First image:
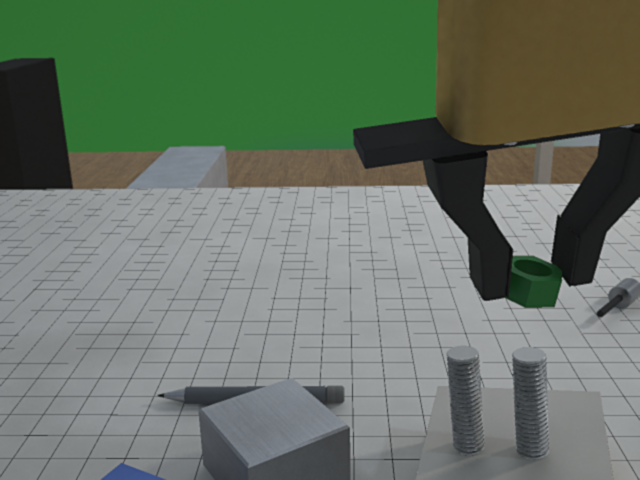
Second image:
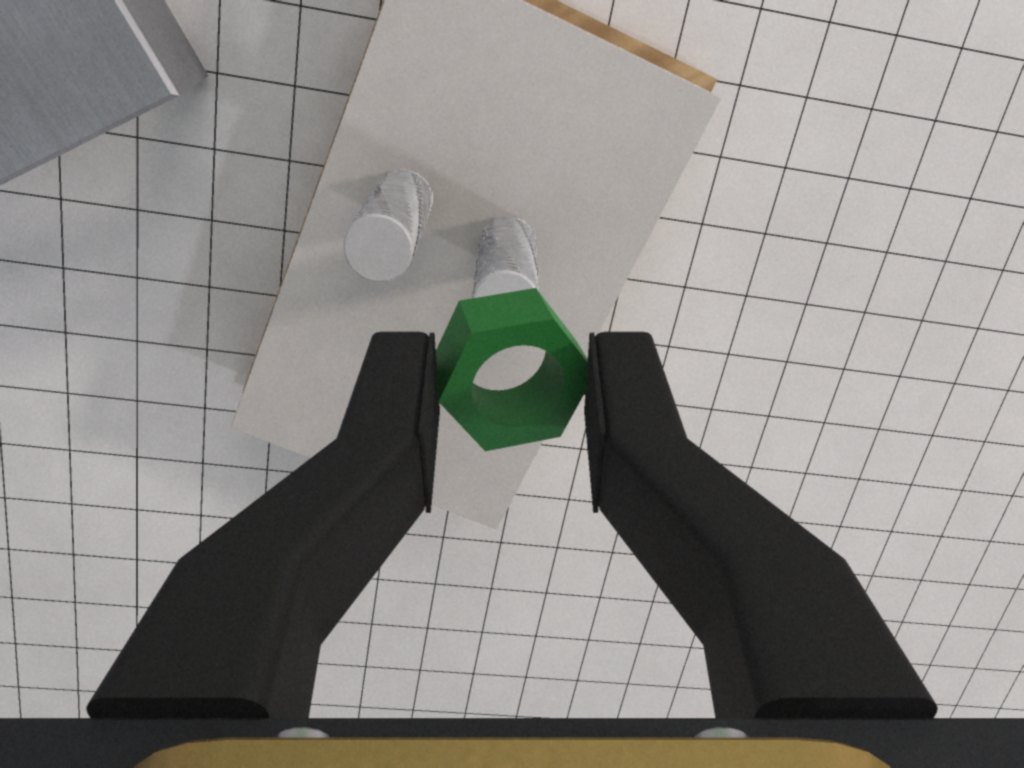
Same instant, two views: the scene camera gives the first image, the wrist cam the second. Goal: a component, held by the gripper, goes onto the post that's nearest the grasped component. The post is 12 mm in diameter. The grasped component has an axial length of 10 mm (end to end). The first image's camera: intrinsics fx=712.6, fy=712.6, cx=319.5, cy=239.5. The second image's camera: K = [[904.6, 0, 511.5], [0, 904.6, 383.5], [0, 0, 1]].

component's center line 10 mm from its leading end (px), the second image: (518, 386)
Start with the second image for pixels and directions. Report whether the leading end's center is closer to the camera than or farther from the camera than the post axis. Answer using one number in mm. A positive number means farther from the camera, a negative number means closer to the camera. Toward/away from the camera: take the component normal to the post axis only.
0
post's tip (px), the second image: (505, 303)
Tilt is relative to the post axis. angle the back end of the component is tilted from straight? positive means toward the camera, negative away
-7°
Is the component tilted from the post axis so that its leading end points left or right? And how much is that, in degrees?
left, 13 deg
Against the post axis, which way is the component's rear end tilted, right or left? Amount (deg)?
right, 13 deg
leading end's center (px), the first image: (525, 294)
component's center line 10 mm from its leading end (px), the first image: (532, 268)
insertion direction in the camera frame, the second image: [0.00, -0.40, 0.92]
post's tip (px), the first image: (529, 354)
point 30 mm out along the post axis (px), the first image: (526, 275)
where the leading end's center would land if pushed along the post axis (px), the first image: (528, 353)
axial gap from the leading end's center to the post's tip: 23 mm
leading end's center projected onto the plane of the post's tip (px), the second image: (504, 302)
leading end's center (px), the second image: (502, 352)
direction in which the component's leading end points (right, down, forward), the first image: [-0.11, 0.91, 0.40]
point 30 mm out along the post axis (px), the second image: (503, 373)
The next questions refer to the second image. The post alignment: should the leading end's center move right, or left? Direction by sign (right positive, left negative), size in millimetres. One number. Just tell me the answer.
0
